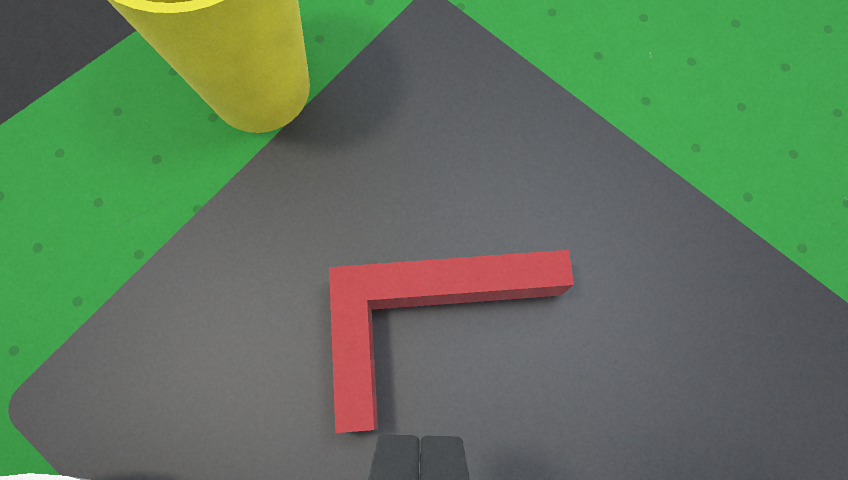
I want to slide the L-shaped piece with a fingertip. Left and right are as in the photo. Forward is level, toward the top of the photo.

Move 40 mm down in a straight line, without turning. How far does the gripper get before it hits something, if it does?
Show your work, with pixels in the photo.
Path of the gripper's tip: (419, 479) to (419, 467)
Height above the table: 107 mm to 67 mm
Nothing is in the way.
Answer: All the way
